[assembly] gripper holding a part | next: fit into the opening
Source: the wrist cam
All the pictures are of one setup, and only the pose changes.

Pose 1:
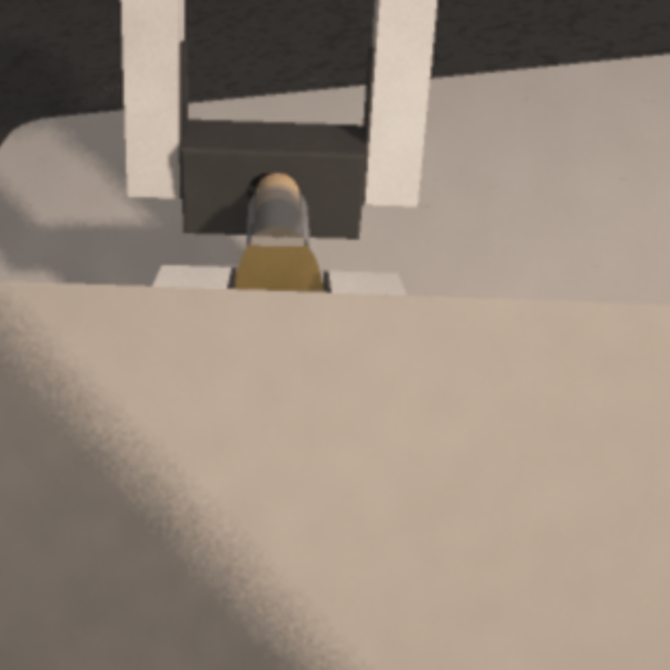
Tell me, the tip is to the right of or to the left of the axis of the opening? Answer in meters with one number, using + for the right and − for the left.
0.0018
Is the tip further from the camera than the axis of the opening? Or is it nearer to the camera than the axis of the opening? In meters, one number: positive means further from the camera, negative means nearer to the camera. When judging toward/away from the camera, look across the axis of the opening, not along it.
-0.0017
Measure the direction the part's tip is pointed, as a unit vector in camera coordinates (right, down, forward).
[0.00, -0.52, 0.85]

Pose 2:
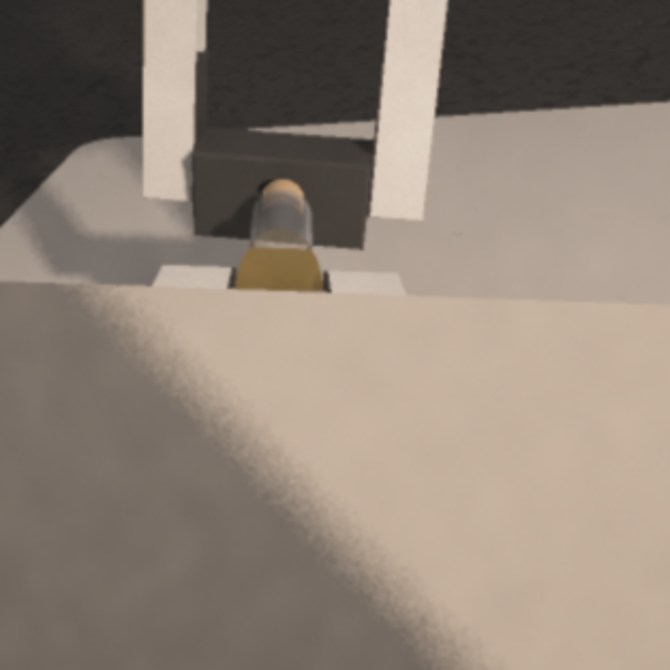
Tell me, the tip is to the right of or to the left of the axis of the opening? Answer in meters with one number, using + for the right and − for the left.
0.0015
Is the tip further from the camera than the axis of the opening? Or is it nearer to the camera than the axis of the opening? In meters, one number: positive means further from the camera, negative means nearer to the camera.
-0.0039
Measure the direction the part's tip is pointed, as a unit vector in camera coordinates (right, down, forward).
[0.02, -0.49, 0.87]

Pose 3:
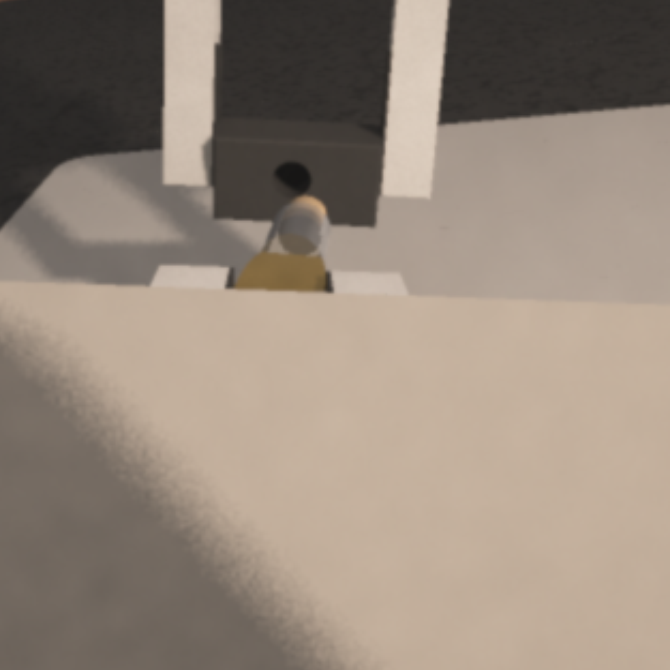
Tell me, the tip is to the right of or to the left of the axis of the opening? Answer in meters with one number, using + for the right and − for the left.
0.0038
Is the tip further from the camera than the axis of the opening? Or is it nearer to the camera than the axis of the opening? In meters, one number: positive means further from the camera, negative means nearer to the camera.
0.0002
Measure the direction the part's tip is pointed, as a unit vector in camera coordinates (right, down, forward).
[0.14, -0.40, 0.90]

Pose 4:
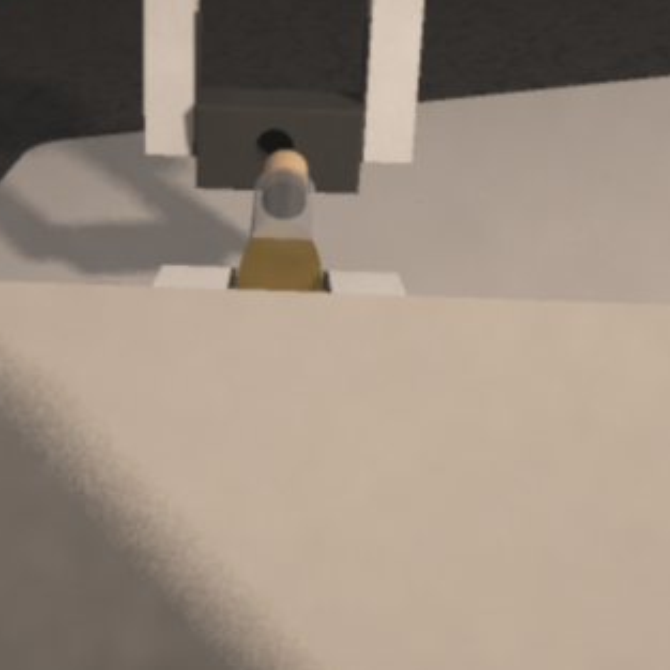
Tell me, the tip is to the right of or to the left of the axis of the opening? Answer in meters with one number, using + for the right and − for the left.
0.0025
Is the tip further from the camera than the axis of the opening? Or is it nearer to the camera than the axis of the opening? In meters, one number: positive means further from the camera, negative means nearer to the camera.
-0.0036
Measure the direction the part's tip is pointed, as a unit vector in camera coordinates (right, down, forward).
[0.04, -0.63, 0.77]

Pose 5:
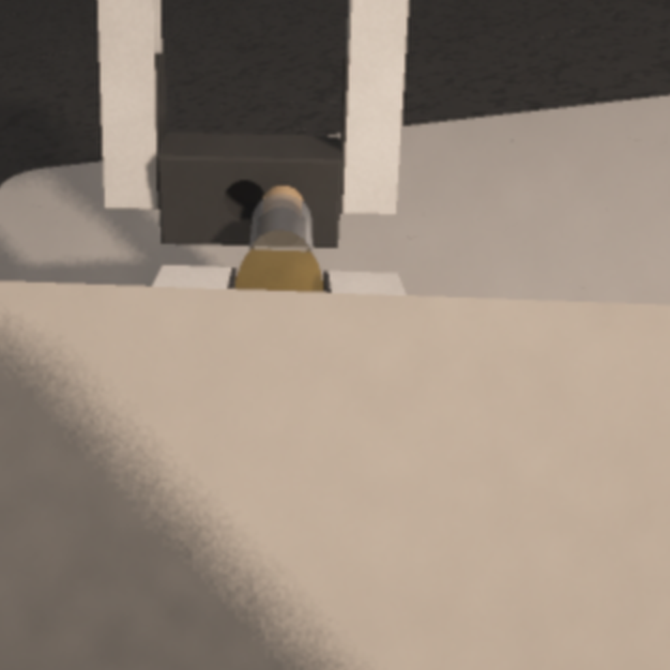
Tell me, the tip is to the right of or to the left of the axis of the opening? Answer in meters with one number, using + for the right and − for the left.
0.0075
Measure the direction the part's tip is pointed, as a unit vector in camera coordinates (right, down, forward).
[0.02, -0.46, 0.89]

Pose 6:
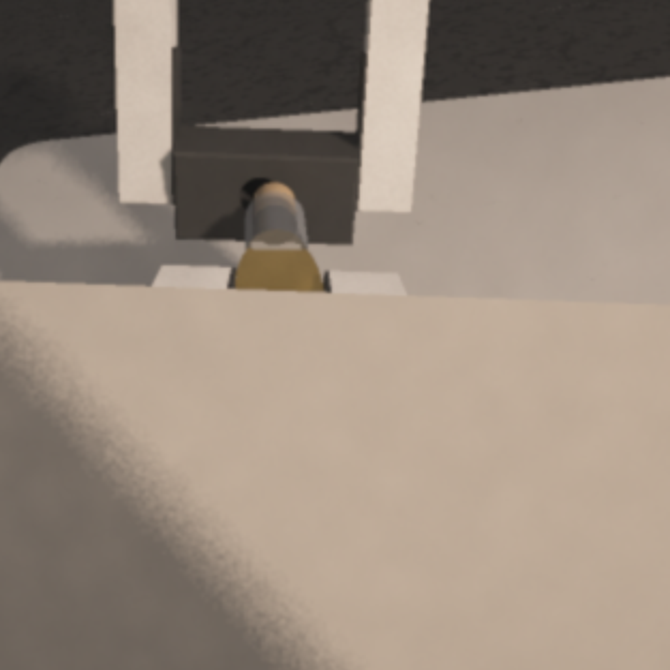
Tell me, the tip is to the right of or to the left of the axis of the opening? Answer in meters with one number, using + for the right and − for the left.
0.0027
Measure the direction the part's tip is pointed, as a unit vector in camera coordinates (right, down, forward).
[-0.02, -0.47, 0.88]

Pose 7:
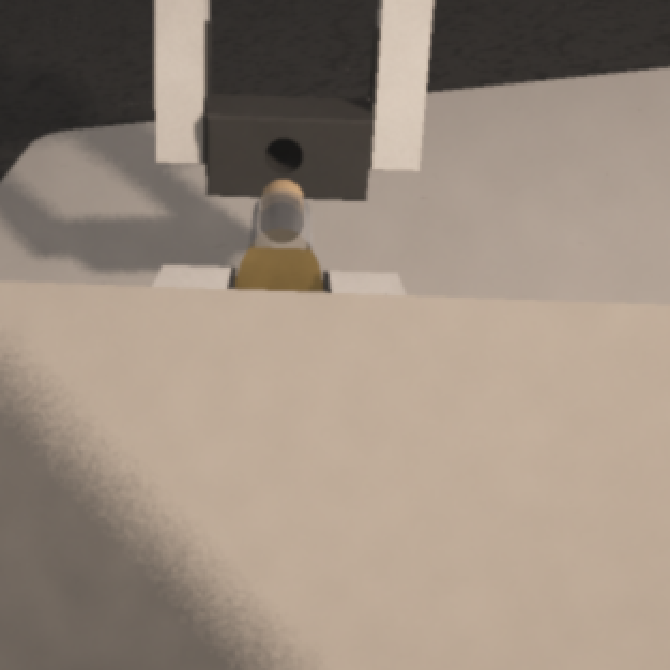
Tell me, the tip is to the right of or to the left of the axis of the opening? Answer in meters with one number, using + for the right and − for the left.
0.0000
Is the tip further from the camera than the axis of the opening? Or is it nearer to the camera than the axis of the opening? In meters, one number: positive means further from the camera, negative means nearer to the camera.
0.0000
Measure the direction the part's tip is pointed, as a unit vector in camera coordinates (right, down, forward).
[0.02, -0.49, 0.87]

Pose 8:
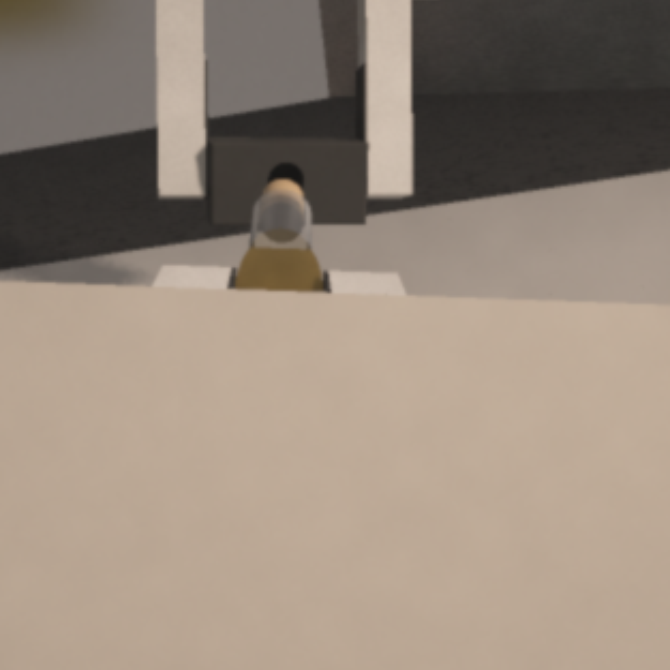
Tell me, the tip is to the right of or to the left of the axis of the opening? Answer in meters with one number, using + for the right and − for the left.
-0.0045
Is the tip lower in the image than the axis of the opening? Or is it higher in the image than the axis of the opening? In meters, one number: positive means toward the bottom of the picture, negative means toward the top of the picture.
0.0001
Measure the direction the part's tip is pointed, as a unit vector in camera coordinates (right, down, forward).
[0.02, -0.49, 0.87]
